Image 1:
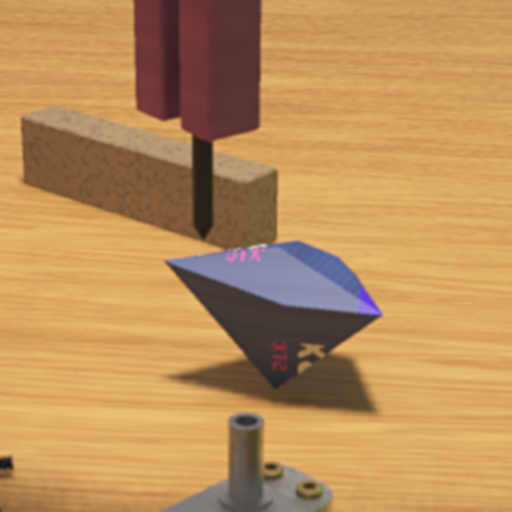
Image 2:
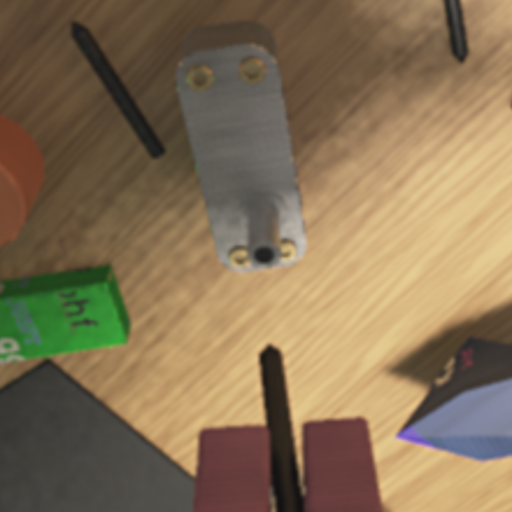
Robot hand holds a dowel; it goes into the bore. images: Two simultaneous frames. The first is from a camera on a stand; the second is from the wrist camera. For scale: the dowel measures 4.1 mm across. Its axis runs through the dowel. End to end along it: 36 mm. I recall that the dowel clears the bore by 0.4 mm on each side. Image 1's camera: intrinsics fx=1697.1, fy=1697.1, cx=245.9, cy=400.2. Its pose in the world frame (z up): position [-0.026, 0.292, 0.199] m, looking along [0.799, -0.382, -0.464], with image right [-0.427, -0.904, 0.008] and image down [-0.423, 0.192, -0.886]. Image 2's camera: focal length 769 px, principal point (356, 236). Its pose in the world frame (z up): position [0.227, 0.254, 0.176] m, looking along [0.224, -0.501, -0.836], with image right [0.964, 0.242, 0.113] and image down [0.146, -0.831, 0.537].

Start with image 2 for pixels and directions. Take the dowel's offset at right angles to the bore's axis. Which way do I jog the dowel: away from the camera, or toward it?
away
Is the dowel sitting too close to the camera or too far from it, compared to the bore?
Too close
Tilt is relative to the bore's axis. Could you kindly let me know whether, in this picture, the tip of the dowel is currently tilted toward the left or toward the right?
The tip is tilted toward the left.
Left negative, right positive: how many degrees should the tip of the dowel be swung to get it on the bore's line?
4°
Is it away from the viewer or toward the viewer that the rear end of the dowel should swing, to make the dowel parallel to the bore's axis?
toward
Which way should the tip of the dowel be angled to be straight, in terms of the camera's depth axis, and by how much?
Away from the camera, 2°
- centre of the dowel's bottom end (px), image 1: (203, 238)
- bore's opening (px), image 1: (246, 420)
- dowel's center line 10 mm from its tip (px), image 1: (202, 187)
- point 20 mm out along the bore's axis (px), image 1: (247, 331)
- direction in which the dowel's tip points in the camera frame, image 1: [0.00, 0.92, 0.39]
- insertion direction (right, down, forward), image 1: [-0.01, 0.89, 0.46]
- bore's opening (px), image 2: (264, 255)
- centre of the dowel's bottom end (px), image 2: (269, 345)
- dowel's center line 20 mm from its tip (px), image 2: (281, 439)
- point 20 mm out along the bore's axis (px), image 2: (265, 312)
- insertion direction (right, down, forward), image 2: [-0.11, -0.54, 0.84]
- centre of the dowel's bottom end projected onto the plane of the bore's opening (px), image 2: (265, 215)
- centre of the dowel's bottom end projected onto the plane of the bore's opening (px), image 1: (204, 434)
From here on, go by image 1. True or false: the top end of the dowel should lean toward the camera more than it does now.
True
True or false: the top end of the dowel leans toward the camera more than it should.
False
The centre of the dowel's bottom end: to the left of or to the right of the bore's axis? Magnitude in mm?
8.5 mm left
